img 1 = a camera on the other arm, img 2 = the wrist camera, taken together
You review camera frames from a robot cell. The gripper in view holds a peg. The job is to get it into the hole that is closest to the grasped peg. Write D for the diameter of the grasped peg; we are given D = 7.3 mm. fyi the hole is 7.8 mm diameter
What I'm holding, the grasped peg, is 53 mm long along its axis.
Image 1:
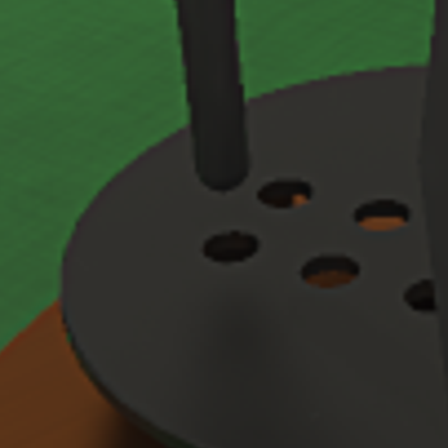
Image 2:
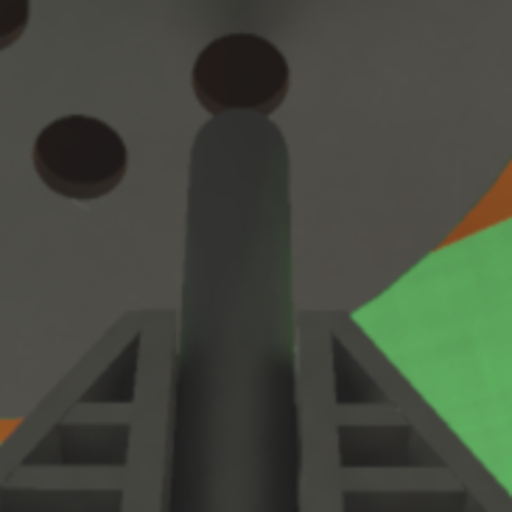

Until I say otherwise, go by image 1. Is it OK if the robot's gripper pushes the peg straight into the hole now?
Yes. It's lined up and straight, so push it straight in.
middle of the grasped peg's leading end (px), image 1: (225,187)
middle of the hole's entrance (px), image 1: (231,247)
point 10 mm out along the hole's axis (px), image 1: (224,182)
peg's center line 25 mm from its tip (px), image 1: (206,15)
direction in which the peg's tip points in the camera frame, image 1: [0.12, 0.86, 0.49]
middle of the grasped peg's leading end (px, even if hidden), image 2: (239,135)
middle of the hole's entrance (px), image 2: (240,79)
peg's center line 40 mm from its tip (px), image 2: (234,472)
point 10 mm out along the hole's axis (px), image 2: (239,140)
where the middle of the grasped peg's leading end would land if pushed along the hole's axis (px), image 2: (240,79)
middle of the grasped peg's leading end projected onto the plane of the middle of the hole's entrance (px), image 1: (231,247)
